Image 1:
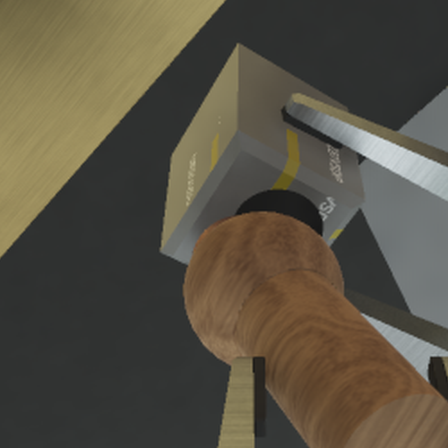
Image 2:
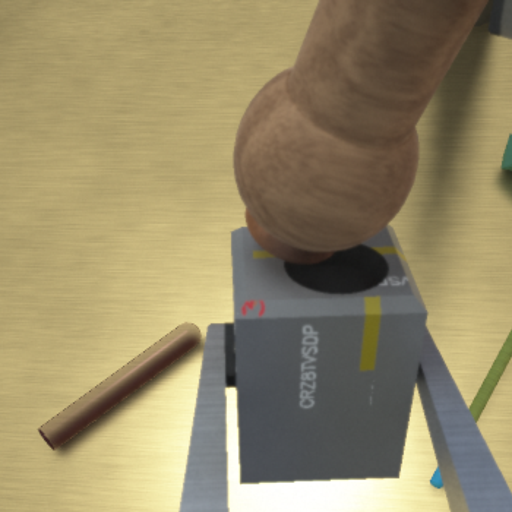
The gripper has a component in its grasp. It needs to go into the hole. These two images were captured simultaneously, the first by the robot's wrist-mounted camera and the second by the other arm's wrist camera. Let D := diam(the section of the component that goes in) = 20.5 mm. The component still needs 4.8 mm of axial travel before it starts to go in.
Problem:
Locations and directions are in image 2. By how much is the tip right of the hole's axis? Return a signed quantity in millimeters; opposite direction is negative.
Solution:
-9.6
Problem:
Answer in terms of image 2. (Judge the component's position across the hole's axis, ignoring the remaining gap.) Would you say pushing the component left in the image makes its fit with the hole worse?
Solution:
Yes
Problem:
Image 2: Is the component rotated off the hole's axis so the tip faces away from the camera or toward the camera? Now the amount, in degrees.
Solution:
away, 14°
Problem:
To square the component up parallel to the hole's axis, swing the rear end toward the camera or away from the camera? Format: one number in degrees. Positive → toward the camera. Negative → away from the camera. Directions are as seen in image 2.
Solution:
-14
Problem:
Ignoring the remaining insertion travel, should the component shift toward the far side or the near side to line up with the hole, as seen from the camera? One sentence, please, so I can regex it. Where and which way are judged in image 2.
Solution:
It should shift toward the near side.
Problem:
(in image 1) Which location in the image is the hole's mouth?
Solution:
(277,229)
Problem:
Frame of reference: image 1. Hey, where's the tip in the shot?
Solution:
(232,255)
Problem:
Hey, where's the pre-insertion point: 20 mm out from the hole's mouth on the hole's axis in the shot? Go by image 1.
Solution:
(280,281)
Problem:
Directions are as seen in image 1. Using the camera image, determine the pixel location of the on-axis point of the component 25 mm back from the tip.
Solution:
(276,307)
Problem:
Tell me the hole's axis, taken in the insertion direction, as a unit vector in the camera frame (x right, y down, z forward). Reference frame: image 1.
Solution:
[-0.04, -0.68, 0.73]
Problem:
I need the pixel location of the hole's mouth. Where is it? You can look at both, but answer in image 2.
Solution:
(336,265)
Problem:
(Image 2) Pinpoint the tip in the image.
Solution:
(291,228)
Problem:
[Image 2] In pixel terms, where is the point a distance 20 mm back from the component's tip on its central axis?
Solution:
(327,153)
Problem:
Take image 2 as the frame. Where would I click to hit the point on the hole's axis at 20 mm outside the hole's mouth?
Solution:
(342,172)
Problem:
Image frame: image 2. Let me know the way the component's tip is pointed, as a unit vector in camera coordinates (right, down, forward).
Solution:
[-0.30, 0.57, 0.77]
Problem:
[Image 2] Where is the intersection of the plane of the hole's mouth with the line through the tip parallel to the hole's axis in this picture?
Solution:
(290,248)
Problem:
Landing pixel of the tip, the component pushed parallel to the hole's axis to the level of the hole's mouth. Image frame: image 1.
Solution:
(232,243)
